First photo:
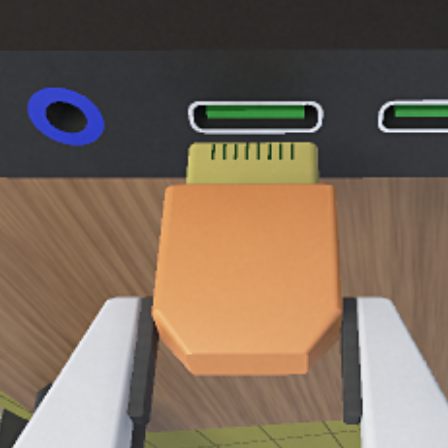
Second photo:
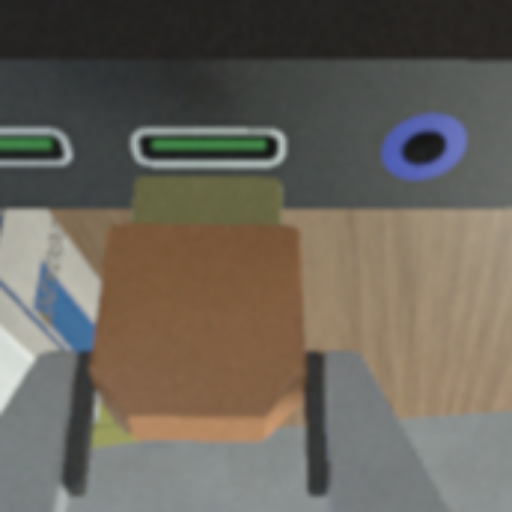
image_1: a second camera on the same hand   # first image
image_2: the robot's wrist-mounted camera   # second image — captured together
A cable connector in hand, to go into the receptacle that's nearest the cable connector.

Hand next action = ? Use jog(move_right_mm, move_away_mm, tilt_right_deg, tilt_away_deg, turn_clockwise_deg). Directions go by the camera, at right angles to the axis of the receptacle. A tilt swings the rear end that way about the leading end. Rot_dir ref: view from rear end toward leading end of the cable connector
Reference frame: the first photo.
jog(0.1, 0.0, 0, 0, 0)
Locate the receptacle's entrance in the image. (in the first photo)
[255, 117]
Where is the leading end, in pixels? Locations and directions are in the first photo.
[253, 153]
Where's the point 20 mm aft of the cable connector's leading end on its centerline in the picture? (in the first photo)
[251, 248]
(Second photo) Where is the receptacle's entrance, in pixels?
[208, 147]
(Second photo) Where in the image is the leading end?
[207, 189]
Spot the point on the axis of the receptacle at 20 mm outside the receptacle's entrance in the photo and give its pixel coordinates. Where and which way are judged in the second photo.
[204, 248]
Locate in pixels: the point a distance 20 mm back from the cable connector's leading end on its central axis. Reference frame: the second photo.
[203, 297]
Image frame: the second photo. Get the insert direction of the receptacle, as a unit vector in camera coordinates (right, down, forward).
[0.00, -0.89, 0.46]
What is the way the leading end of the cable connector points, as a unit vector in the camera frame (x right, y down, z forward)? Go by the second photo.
[0.01, -0.89, 0.47]
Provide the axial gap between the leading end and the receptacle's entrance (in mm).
8.6
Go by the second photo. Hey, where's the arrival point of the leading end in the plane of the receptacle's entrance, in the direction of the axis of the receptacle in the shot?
[209, 147]
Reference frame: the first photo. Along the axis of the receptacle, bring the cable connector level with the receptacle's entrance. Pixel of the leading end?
[255, 117]
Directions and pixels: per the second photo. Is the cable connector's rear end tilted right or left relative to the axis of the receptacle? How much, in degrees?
0°
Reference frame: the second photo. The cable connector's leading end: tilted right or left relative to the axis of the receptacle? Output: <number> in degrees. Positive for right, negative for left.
0
